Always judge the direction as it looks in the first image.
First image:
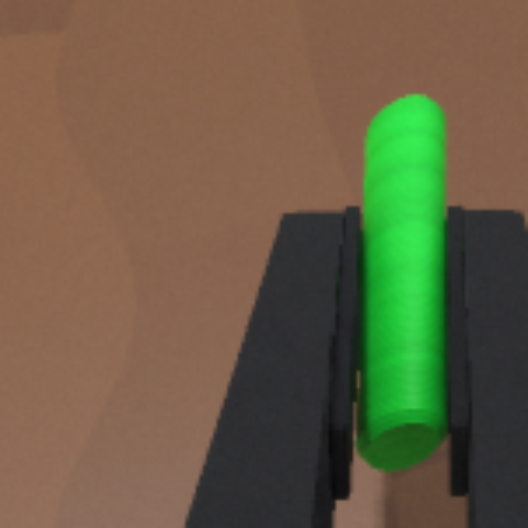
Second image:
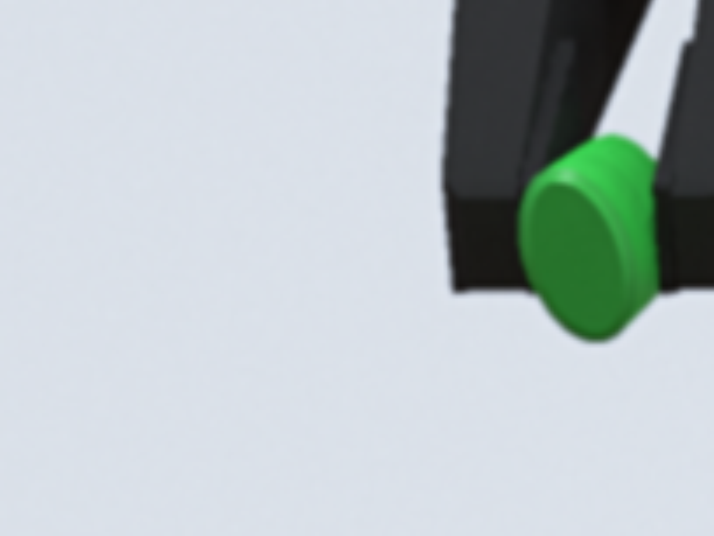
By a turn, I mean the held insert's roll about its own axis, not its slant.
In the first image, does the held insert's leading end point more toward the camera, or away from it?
away
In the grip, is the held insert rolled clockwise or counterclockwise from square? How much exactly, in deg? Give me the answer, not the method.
clockwise, 16.4 degrees
